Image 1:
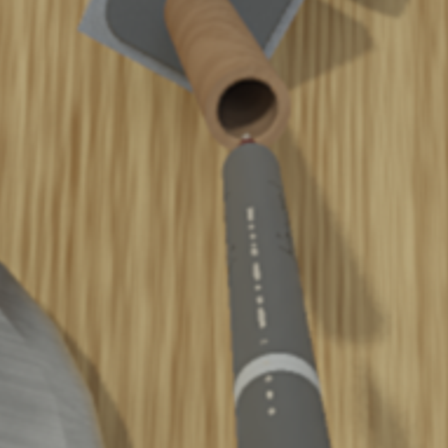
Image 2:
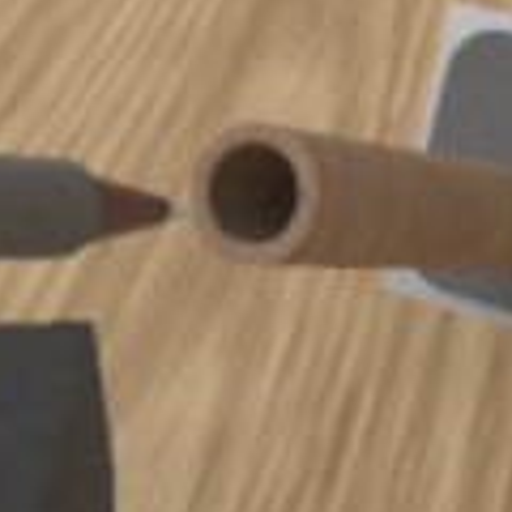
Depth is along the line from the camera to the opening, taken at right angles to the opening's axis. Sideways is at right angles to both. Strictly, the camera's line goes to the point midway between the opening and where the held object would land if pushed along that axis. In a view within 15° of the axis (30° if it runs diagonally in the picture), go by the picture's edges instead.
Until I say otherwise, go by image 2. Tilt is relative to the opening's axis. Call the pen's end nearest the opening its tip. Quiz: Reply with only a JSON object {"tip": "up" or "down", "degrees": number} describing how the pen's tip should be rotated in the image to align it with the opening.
{"tip": "down", "degrees": 2}

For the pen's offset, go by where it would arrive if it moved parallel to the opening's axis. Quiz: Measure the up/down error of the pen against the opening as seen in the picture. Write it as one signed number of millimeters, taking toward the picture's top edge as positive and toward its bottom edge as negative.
-1.8 mm

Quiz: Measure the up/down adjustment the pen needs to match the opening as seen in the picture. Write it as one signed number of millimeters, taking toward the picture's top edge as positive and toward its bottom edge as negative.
+1.8 mm

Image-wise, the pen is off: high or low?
Low

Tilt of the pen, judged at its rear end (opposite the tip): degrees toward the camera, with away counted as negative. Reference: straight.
-6°

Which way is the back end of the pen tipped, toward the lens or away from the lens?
Away from the lens

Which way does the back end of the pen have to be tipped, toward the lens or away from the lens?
Toward the lens

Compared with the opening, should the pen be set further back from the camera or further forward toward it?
Further forward

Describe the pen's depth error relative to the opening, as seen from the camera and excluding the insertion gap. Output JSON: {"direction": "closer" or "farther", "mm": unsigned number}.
{"direction": "farther", "mm": 0.7}

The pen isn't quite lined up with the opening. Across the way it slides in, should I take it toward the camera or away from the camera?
toward
